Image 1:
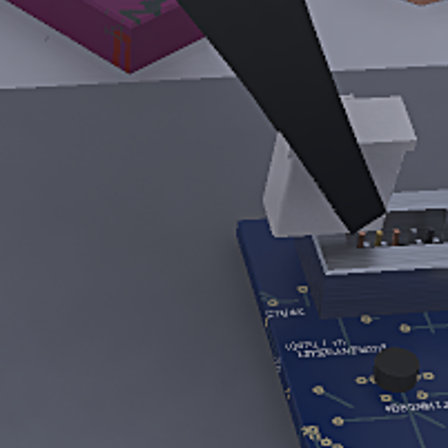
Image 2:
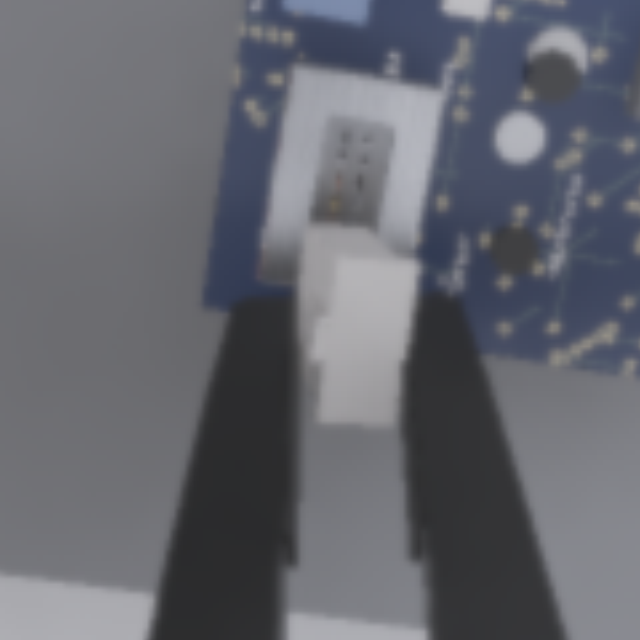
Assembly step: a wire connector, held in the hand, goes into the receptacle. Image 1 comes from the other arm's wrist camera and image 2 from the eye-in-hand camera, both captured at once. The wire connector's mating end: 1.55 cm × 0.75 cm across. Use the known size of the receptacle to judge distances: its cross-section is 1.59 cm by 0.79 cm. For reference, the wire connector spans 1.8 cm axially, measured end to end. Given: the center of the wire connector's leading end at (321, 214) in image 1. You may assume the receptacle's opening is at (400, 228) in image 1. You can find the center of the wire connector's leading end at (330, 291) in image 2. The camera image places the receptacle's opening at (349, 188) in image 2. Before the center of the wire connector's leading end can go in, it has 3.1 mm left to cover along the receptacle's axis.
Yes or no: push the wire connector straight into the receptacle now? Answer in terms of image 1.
No. Swing the wire connector's rear end 5 degrees left and 10 degrees away from the camera, pivoting on its leading end. Turn it 2 degrees clockwise, as seen from its rear end. Shift the wire connector 10.9 mm right and 3.5 mm away from the camera. Then push it straight in.
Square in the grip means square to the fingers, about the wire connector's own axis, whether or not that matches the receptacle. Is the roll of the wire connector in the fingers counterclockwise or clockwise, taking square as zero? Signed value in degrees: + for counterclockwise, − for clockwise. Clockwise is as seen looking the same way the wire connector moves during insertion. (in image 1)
-9
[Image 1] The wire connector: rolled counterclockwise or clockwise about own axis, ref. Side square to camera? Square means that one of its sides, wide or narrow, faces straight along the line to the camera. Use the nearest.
counterclockwise
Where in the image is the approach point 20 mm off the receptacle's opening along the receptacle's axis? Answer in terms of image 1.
(419, 109)
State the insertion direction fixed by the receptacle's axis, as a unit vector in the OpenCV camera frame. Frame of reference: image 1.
[-0.02, 0.78, 0.62]
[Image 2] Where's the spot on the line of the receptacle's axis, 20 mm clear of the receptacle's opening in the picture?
(351, 229)
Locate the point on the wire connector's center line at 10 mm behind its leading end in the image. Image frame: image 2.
(349, 318)
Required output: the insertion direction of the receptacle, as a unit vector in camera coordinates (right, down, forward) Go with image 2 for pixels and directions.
[-0.07, -0.30, 0.95]
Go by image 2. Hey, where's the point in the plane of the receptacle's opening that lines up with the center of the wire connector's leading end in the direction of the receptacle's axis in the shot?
(330, 284)
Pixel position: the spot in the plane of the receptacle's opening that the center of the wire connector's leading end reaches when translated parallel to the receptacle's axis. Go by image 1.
(319, 232)
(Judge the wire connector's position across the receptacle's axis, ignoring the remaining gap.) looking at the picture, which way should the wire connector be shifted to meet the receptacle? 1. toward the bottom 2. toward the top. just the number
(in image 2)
2
